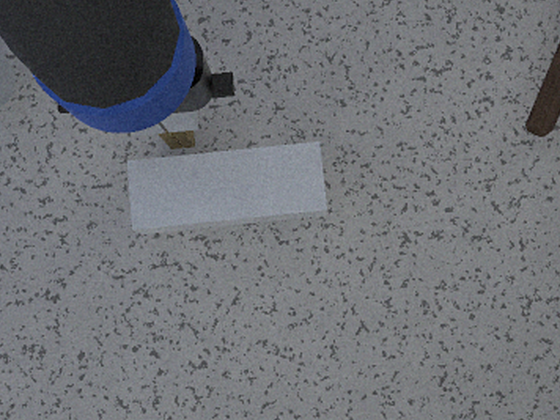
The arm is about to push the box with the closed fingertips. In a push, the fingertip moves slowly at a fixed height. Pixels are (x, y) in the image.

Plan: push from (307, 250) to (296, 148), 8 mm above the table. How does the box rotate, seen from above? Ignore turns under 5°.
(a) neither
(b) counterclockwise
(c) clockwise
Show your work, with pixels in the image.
In the image, it goes mostly up.
The center of mass is at (229, 189).
The push's line passes right of the center of mass.
Pushing up, right of the center of mass, turns it counterclockwise.
Answer: b
